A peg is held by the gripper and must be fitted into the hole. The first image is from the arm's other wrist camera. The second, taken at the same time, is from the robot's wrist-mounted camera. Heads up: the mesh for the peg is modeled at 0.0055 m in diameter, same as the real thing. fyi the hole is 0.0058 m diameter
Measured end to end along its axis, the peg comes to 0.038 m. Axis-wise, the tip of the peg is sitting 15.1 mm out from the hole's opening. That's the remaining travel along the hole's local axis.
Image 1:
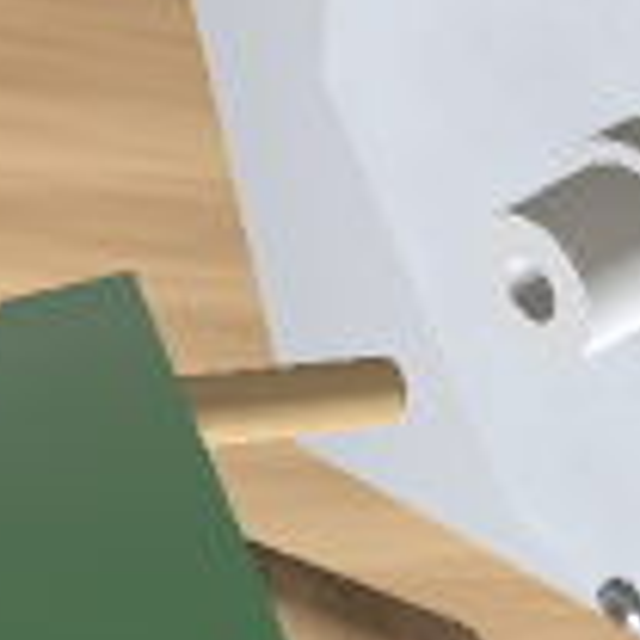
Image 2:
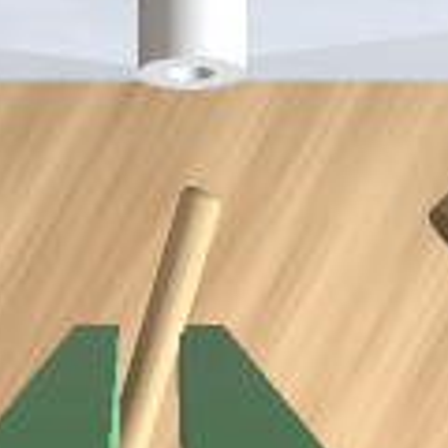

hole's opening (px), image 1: [530, 291]
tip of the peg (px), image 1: [394, 389]
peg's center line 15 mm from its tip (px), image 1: [216, 408]
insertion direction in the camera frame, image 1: [0.84, -0.43, 0.34]
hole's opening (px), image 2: [191, 73]
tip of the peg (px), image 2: [203, 190]
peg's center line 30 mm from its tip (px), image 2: [137, 411]
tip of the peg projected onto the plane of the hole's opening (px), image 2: [203, 71]
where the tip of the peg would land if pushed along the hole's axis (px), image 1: [539, 310]
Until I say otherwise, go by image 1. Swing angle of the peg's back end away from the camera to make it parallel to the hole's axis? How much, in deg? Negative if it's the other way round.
0
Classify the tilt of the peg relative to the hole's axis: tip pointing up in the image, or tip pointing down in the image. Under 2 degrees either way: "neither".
down
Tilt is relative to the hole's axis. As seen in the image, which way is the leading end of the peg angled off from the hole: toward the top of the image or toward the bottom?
bottom
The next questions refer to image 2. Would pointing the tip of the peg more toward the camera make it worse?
Yes
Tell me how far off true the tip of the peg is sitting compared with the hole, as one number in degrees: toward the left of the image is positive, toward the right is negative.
-17°
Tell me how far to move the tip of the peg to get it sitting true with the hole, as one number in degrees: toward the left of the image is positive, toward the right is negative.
17°
